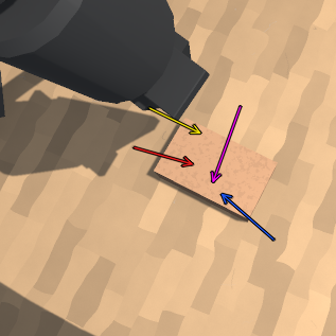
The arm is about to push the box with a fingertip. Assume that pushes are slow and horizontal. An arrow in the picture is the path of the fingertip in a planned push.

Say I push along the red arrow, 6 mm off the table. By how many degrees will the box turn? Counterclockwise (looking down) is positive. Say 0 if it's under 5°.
0
